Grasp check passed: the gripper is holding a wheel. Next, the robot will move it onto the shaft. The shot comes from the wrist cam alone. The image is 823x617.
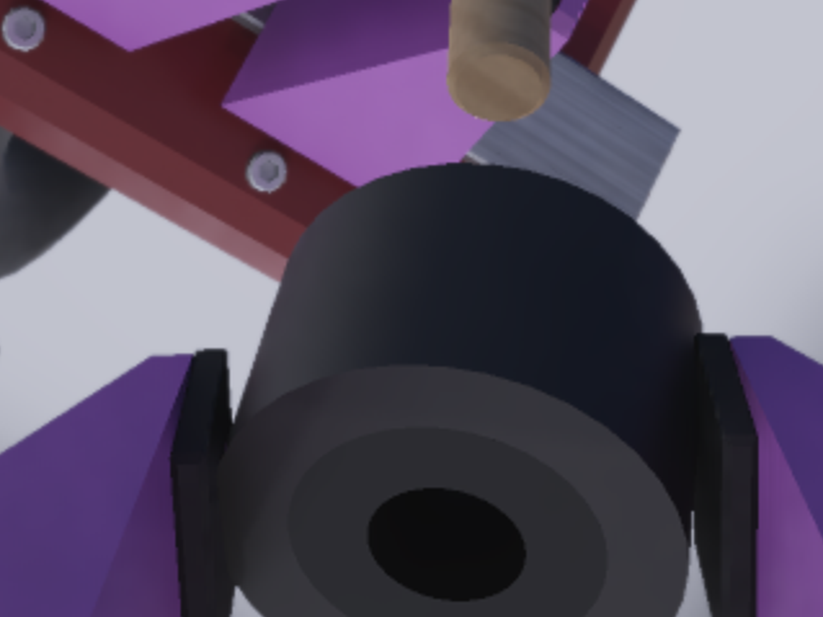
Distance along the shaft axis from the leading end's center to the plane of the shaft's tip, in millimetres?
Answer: 24.7 mm
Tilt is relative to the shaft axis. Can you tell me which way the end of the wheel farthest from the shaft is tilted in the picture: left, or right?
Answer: Left
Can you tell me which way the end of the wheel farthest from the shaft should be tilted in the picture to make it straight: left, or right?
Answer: Right
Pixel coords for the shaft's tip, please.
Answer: (498, 88)
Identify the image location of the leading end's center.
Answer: (490, 325)
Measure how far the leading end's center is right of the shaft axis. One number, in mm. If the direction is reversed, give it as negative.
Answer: -0.2
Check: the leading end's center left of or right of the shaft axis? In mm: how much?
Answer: left, 0.2 mm
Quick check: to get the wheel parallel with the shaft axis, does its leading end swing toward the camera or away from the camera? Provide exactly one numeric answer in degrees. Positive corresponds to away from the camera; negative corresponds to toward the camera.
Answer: -5
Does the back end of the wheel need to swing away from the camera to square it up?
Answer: Yes
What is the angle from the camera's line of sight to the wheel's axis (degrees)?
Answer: 43°
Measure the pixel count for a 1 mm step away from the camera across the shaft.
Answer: 9.6
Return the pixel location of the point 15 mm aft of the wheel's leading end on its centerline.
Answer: (458, 486)
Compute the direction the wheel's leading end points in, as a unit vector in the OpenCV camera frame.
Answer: [0.15, -0.52, 0.84]
